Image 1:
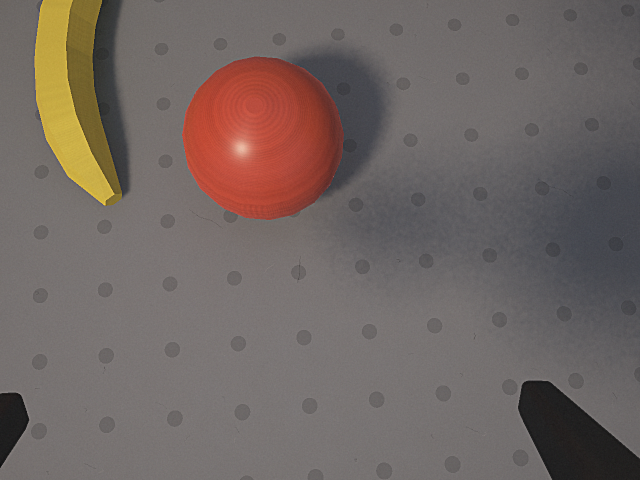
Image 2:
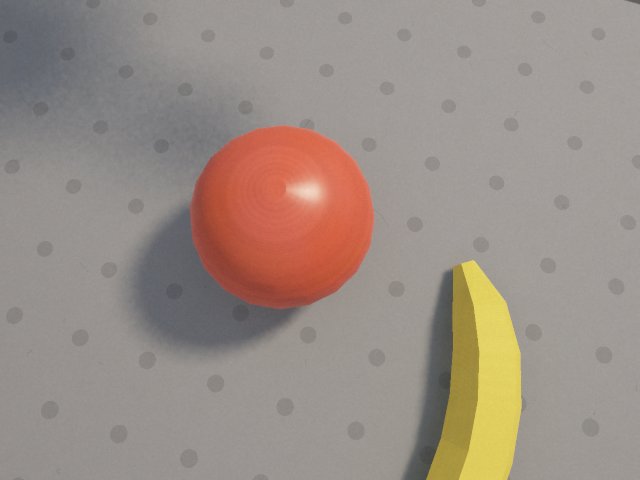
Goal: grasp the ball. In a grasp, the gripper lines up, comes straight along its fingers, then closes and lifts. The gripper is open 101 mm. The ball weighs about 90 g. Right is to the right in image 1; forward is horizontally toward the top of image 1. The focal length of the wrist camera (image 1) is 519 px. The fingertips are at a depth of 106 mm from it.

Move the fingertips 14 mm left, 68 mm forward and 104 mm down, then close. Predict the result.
It slips out as the fingers close.

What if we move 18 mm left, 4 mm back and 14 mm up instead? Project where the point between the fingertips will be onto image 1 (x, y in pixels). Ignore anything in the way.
(165, 437)

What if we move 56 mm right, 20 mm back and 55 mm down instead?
(474, 449)
